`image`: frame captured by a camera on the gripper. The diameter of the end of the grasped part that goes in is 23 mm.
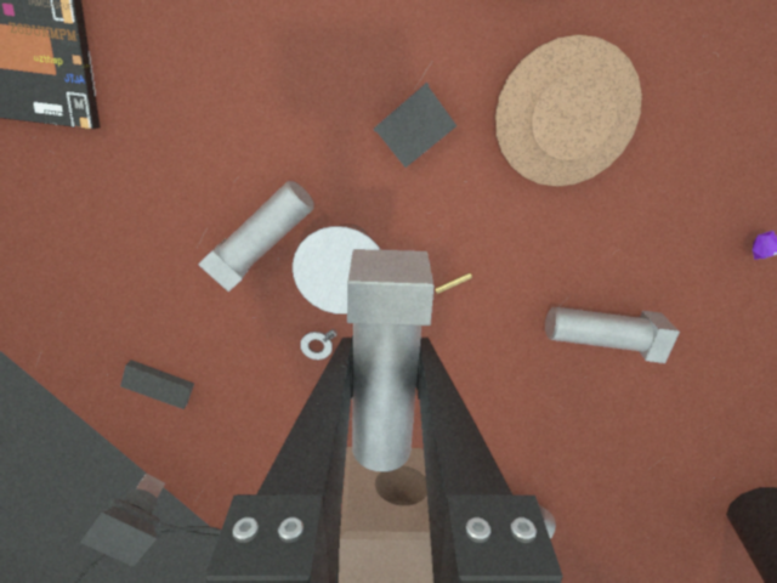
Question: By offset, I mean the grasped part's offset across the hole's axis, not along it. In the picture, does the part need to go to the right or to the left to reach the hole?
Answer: It needs to go to the right.
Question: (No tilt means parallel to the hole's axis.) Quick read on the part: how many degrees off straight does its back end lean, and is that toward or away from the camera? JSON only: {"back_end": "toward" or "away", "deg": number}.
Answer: {"back_end": "toward", "deg": 6}
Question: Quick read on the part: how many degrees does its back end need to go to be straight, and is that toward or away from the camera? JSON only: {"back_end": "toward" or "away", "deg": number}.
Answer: {"back_end": "away", "deg": 6}
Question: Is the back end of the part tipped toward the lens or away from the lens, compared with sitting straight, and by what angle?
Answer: Toward the lens, 6°
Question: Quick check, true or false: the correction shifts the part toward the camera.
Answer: False
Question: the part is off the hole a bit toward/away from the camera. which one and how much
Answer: toward, 7.5 mm
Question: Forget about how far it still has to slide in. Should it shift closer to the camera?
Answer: No
